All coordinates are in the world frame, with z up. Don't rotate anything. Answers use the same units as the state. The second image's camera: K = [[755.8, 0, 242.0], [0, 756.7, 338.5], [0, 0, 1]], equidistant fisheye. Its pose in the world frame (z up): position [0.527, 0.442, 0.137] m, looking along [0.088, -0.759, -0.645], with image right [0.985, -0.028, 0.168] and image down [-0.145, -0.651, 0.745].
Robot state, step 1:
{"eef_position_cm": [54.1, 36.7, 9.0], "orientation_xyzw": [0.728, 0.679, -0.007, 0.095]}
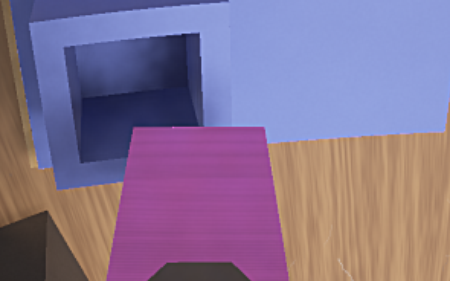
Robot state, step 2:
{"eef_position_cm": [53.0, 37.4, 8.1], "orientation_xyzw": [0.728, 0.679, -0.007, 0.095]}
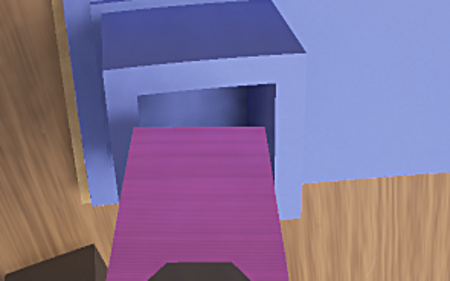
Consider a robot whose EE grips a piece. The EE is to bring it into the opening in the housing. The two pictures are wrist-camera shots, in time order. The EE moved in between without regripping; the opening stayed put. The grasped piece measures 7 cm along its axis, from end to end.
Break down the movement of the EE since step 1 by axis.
[-1.1, 0.7, -0.9]

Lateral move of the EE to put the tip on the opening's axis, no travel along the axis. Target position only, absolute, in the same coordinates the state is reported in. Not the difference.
[53.3, 37.4, 8.1]
